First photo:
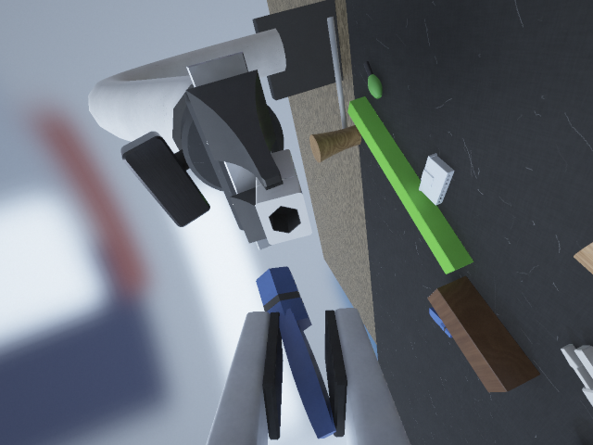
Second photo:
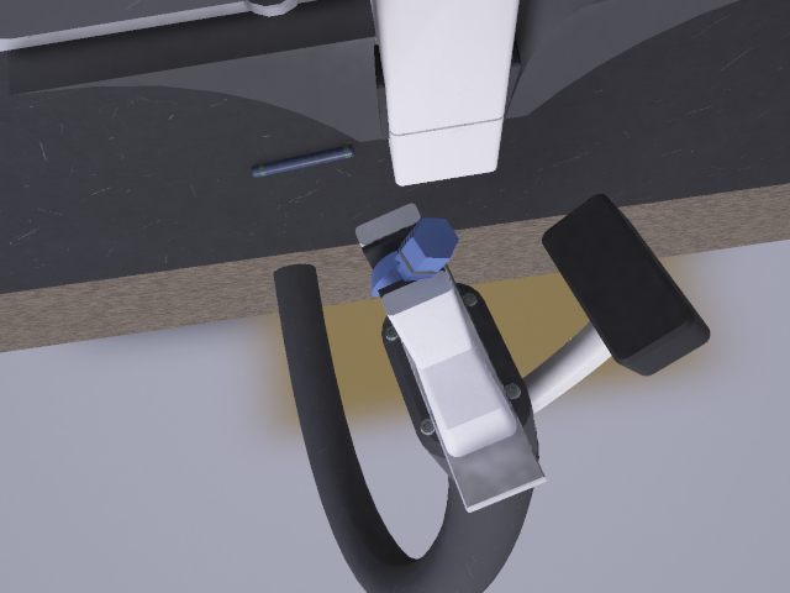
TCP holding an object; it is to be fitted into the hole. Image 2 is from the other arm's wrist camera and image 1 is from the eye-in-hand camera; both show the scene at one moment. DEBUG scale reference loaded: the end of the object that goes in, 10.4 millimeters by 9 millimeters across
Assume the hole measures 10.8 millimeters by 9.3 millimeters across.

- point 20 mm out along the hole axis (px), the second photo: (439, 204)
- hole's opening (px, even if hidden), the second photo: (439, 141)

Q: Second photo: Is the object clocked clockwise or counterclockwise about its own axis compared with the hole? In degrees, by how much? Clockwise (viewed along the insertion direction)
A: counterclockwise, 3°
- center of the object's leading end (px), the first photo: (274, 277)
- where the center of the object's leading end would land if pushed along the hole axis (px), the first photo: (271, 227)

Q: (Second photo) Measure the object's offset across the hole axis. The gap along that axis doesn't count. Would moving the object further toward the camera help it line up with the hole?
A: No

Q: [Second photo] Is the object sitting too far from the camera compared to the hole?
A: No
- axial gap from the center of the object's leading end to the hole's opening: 23.8 mm
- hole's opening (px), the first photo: (285, 220)

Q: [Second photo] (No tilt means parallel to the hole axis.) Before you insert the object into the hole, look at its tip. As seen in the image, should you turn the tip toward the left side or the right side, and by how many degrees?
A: The left side, 19 degrees
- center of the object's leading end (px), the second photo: (436, 237)
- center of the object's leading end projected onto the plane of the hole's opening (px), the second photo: (435, 167)
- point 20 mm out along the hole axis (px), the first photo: (290, 258)

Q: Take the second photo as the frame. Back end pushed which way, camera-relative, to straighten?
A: Toward the camera.

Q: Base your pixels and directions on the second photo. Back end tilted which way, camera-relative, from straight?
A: Away from the camera.

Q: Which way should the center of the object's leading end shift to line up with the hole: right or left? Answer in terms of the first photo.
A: right

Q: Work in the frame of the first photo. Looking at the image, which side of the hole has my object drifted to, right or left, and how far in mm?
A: Left, 4.9 mm
